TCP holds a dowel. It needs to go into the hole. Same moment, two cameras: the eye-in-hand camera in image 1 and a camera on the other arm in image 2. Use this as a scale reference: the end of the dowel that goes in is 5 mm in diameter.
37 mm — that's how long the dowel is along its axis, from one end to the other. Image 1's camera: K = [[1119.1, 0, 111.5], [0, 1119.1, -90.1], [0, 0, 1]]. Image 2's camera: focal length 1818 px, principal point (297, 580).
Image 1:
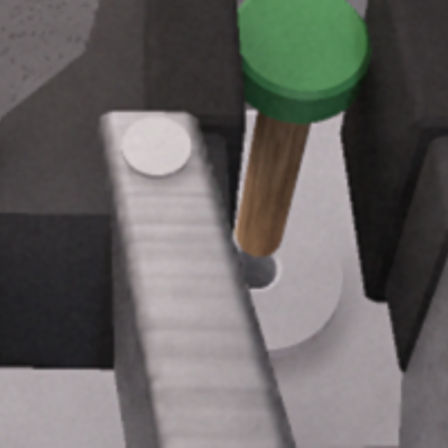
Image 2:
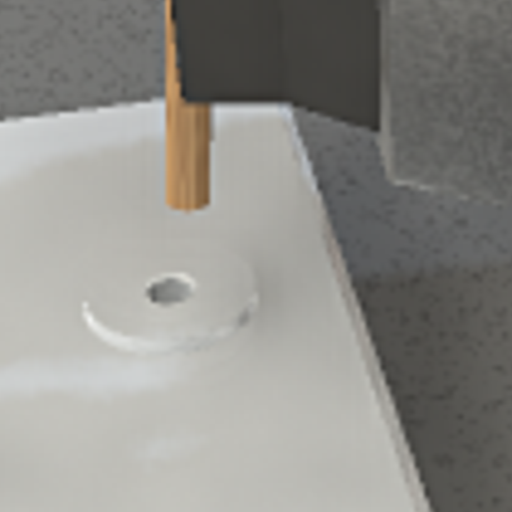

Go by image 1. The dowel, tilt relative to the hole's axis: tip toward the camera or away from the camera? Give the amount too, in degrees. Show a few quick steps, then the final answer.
If it were straight, the dowel would be seen about 31° from end-on
It's seen about 26° from end-on
Its back end leans 31 - 26 = 5° toward the camera, so its tip points away from the camera
Answer: away, 5°
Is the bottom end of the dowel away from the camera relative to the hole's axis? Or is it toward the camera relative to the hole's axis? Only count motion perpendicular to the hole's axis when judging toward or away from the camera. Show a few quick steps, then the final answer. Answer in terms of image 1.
Image 1: tip at (258, 234), hole at (254, 266)
Image 2: tip at (187, 199), hole at (169, 288)
Let g be the gap along the axis, d the offset away from image 1's camera, and s the offset to the right in image 1
s ≈ 0.0 mm
In image 1 it looks 3.3 mm out along the axis: 0.5 g + 0.87 d = 3.3
In image 2 it looks 9.5 mm out along the axis: 0.82 g + 0.1 d + 0.56 s = 9.5
Solving: g = 12.0 mm, d = -3.1 mm
Answer: toward
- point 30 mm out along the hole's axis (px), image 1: (275, 107)
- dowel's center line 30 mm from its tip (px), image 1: (291, 80)
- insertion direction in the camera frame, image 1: [0.02, 0.73, 0.68]
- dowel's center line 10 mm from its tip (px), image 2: (188, 117)
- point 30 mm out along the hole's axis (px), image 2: (142, 51)
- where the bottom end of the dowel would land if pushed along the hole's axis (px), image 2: (196, 288)
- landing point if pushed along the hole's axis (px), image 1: (251, 290)
